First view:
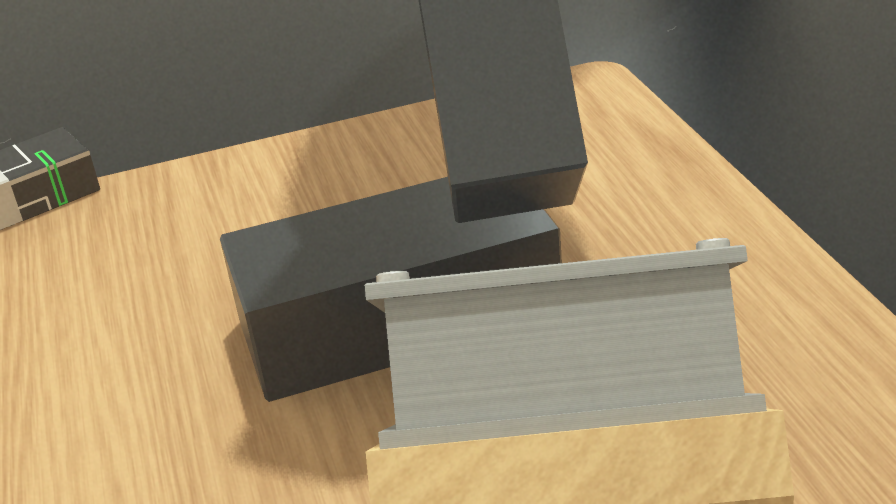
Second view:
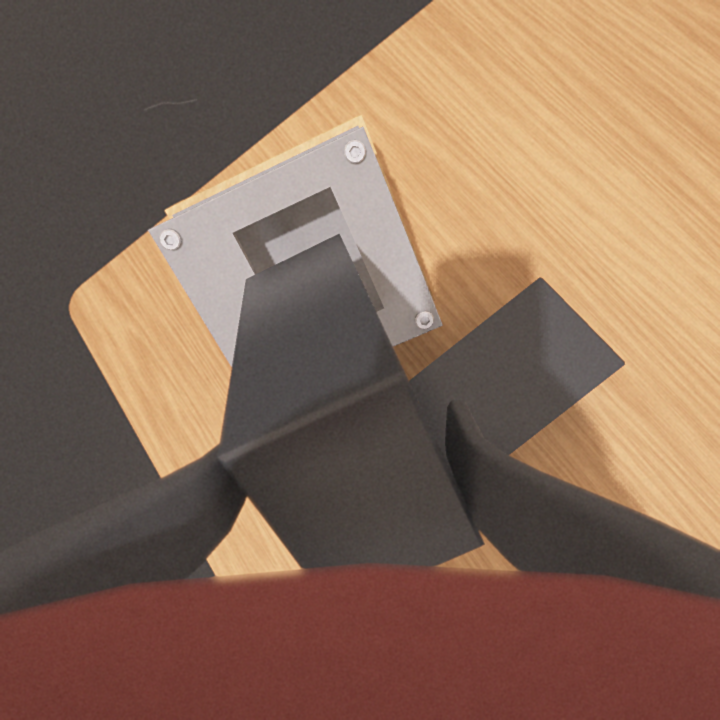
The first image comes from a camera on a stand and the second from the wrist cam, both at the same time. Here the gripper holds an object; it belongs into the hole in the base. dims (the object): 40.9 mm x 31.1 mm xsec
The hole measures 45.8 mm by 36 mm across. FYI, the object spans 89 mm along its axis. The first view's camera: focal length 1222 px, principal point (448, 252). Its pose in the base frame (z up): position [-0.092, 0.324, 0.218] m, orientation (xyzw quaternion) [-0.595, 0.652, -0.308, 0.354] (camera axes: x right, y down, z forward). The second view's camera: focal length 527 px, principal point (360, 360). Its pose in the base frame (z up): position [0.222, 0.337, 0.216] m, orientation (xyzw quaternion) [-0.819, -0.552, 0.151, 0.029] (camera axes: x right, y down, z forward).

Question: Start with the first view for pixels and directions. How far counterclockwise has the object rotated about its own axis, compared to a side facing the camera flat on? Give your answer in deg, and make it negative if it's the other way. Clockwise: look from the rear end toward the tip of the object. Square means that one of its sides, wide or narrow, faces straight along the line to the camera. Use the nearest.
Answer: +4
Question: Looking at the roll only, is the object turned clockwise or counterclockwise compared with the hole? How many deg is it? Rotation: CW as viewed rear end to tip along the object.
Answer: 1 deg counterclockwise
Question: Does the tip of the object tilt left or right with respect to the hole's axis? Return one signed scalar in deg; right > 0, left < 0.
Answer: +4
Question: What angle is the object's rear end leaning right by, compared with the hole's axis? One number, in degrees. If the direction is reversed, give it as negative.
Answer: -4
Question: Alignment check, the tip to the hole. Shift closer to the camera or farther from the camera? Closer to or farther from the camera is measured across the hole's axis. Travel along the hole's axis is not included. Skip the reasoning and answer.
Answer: Closer
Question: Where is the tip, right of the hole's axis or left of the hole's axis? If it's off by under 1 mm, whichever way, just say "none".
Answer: none
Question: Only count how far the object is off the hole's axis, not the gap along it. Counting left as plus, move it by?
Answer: -0.8 mm
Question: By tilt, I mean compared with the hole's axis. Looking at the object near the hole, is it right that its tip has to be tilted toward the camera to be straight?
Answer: No
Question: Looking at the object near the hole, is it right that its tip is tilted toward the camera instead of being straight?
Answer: Yes
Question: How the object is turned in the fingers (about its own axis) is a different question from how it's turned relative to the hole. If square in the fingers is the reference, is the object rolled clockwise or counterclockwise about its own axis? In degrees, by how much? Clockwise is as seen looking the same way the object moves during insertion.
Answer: 24 deg counterclockwise
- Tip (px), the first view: (517, 197)
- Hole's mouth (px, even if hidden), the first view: (529, 280)
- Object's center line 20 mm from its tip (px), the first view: (503, 117)
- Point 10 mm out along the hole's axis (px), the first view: (525, 237)
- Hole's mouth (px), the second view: (311, 272)
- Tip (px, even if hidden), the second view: (322, 312)
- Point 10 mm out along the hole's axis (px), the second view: (310, 280)
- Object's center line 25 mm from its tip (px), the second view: (329, 345)
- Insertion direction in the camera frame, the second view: [-0.06, -0.41, 0.91]
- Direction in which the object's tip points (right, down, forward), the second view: [-0.14, -0.44, 0.88]
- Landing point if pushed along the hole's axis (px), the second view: (322, 292)
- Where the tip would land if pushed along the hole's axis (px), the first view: (526, 283)
